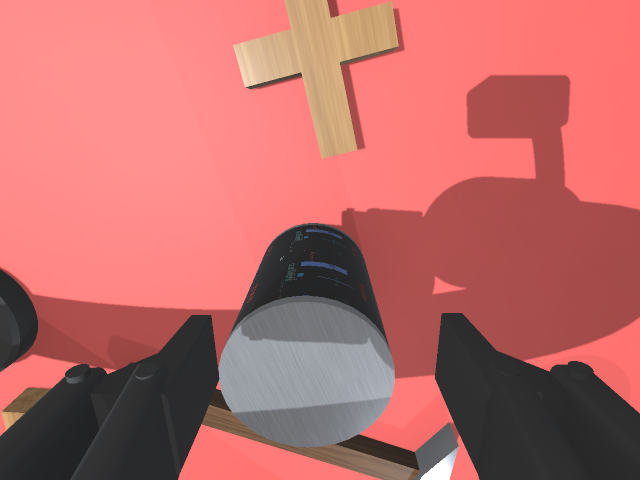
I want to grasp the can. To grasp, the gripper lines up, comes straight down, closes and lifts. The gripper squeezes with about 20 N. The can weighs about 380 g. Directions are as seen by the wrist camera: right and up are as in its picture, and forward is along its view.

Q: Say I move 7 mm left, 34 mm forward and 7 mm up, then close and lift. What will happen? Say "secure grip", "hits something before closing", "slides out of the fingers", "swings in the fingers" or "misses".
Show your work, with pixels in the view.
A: Open fingertips: (222, 305) and (391, 304)
Their height above the table: 108 mm
Way in: clear.
The fingers overlap it by 2 mm from their tips.
They meet a corner or a slope.
That's too steep for friction to hold.
Answer: slides out of the fingers

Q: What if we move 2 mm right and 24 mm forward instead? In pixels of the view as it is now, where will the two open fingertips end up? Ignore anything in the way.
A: (240, 328) and (422, 327)

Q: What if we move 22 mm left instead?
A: (141, 348) and (363, 347)

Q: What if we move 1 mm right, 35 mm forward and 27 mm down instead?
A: (244, 390) and (411, 389)

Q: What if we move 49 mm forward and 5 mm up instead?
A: (247, 302) and (401, 301)

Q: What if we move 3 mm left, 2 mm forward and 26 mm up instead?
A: (207, 263) and (425, 261)

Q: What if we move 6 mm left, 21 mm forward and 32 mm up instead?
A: (214, 241) and (401, 239)

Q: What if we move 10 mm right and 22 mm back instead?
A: (228, 376) and (507, 374)
